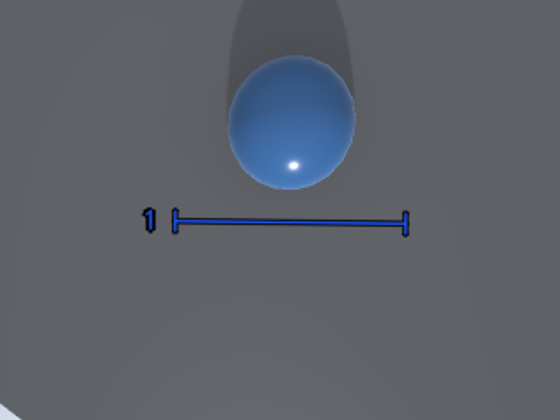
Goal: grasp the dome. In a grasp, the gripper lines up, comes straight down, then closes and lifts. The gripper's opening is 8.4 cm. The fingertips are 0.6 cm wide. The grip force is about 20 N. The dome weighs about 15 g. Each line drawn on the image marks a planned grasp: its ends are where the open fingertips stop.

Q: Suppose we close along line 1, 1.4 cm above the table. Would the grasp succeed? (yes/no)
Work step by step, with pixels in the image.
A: Open fingertips: [175, 221] and [405, 223]
Way in: clear.
Between the pads: nothing. They close 1.1 cm to the side of it.
Answer: no
